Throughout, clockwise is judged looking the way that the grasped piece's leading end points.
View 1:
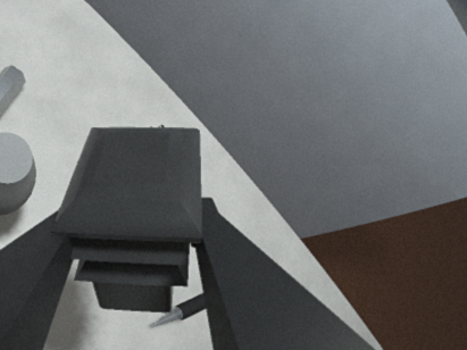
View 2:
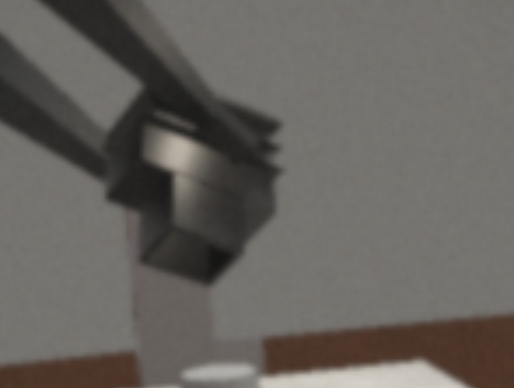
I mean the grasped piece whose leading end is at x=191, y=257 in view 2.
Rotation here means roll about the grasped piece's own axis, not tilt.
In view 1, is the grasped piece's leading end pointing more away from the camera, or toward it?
Away

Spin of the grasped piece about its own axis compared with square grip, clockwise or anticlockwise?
Clockwise

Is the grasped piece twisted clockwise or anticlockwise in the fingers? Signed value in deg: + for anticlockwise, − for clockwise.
-4
